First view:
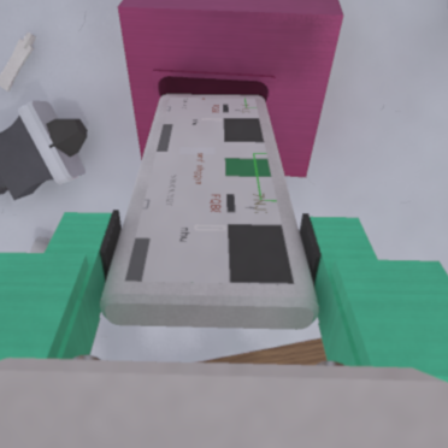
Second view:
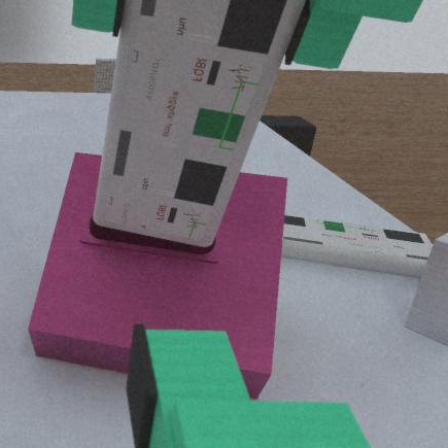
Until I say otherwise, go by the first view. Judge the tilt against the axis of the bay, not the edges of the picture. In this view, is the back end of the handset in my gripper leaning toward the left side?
No
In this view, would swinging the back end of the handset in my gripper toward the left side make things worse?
No
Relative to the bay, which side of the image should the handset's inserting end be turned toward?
Right
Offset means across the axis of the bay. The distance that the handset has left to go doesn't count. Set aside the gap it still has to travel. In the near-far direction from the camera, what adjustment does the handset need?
Move it nearer the camera.
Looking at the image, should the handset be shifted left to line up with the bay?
Yes
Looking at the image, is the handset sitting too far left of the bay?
No
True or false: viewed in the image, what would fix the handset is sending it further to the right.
False
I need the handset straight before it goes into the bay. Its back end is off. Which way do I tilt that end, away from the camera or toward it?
Away from the camera.
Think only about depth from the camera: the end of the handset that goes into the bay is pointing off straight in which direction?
Away from the camera
